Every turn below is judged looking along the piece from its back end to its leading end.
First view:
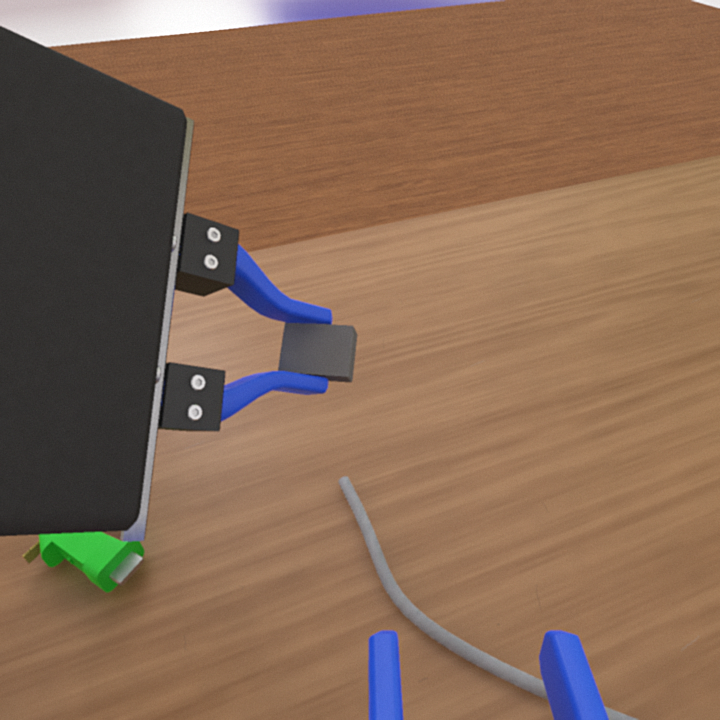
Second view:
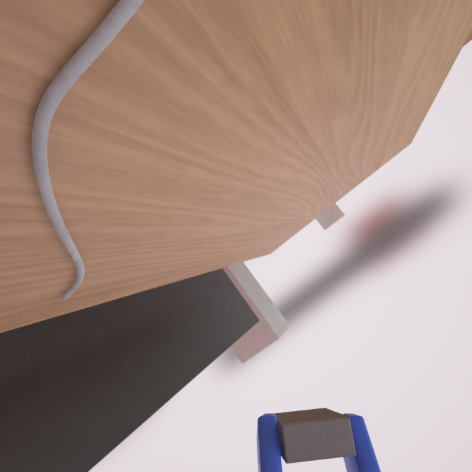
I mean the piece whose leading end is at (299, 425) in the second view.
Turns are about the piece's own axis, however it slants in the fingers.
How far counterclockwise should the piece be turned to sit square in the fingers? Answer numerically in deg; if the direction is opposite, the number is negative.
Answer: -5.4
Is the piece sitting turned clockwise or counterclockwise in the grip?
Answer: Counterclockwise
